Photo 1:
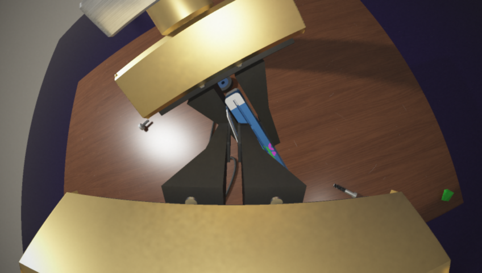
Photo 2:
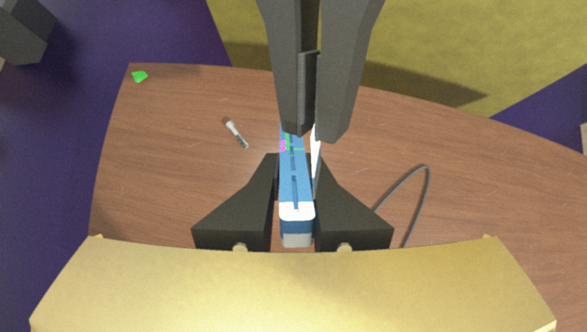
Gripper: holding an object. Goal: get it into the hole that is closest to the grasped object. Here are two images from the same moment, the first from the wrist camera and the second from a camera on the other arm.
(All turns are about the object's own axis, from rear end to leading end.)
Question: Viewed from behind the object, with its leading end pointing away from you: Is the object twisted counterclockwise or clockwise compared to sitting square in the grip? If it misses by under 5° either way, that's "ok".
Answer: counterclockwise

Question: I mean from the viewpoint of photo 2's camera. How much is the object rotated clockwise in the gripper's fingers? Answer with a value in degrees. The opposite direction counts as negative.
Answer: -19.7
